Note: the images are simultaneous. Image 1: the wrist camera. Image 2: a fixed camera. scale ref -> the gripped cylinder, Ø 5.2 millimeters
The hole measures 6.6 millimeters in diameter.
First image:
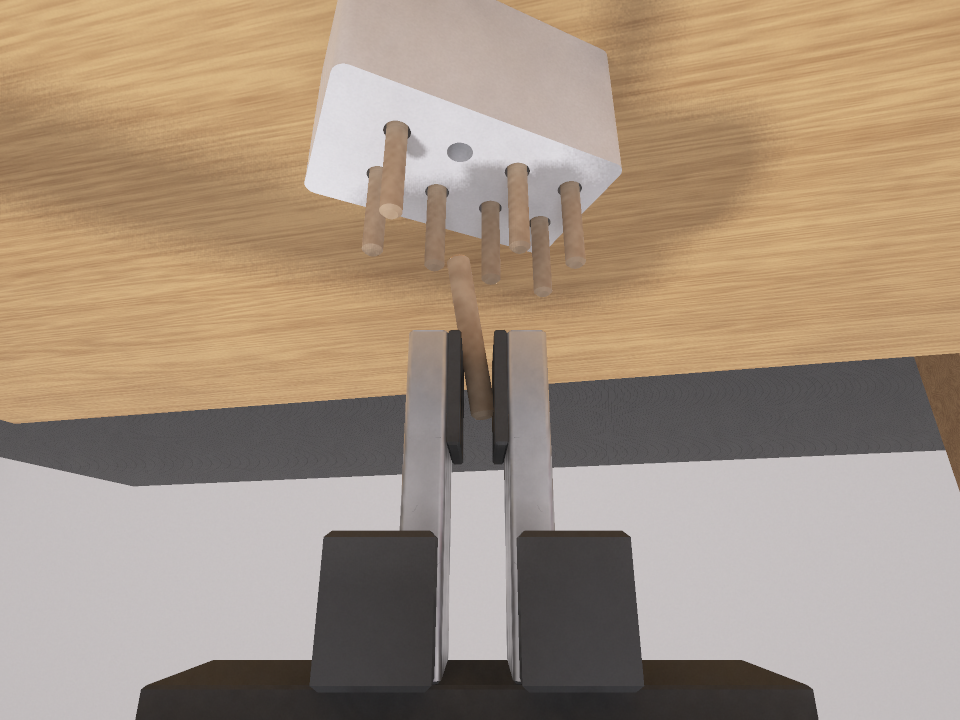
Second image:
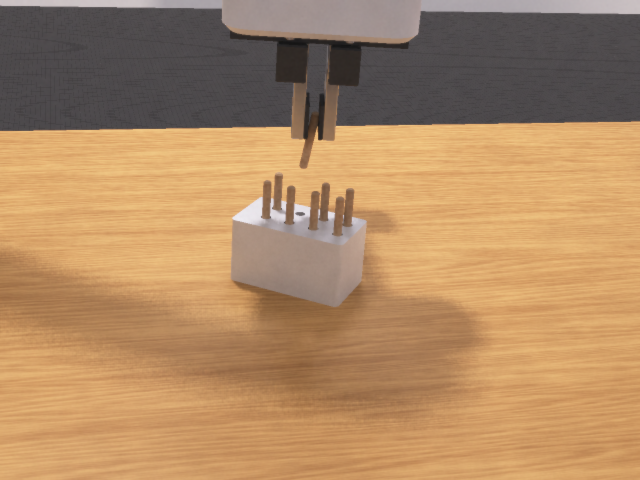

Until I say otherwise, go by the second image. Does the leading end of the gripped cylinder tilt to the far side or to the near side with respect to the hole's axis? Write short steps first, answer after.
Leading end at (302, 167)
30 mm back along its center line: (313, 124)
If it were straight, that would be at (305, 121)
The difference has a component of 0.9 px to the near side
At about 0.51 px/mm, that's 0.9 / 0.51 = 1.8 mm
Its back end leans asin(1.8 / 30) = 3° that way, so its leading end points to the far side
Answer: Far side
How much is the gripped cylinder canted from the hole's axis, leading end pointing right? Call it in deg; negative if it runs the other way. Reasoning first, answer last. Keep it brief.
Leading end at (302, 167)
30 mm back along its center line: (313, 124)
If it were straight, that would be at (305, 121)
The difference has a component of 7.8 px right
At about 1.63 px/mm, that's 7.8 / 1.63 = 4.8 mm
Its back end leans asin(4.8 / 30) = 9° that way, so its leading end points left
Answer: -9
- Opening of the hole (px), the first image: (459, 152)
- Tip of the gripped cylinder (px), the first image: (457, 258)
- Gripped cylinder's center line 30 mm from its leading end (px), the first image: (478, 382)
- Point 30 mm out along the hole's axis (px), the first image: (458, 253)
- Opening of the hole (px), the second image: (300, 213)
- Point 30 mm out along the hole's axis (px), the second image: (302, 169)
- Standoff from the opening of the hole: 31.4 mm
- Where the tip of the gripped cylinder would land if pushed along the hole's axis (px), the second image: (300, 213)
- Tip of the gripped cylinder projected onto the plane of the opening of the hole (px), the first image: (459, 152)
